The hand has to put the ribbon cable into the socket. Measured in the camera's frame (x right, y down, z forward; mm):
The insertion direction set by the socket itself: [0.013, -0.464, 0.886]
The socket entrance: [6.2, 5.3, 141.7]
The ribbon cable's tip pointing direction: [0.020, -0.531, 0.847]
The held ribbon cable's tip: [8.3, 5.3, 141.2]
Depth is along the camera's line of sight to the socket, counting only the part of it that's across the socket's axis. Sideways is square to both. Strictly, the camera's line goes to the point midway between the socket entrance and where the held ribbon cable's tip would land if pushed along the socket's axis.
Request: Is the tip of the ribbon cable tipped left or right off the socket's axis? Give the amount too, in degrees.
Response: right, 1°
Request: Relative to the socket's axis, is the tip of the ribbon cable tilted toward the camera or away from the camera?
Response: toward
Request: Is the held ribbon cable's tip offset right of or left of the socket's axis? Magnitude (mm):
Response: right, 2.2 mm
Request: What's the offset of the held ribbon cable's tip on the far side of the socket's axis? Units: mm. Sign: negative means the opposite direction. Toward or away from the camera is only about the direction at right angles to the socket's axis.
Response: -0.1
